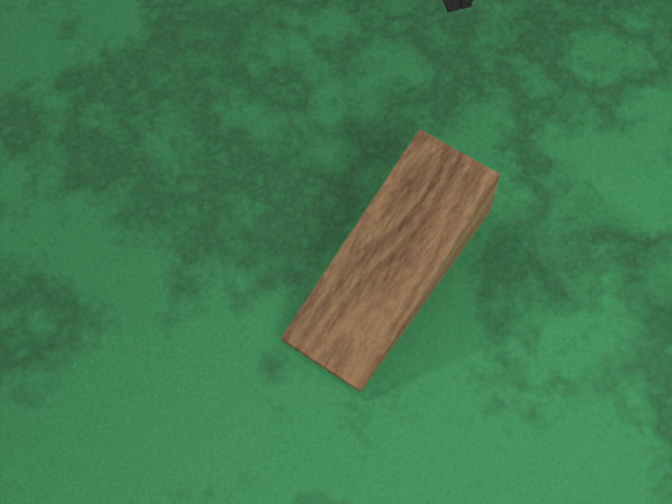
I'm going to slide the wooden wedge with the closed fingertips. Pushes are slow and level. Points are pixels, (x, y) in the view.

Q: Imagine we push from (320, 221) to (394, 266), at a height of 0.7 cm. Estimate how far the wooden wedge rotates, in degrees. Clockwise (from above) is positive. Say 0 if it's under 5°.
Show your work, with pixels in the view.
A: In the view, it goes mostly right.
The center of mass is at (409, 237).
The push's line passes below the center of mass.
Pushing right, below the center of mass, turns it counterclockwise.
Answer: -33
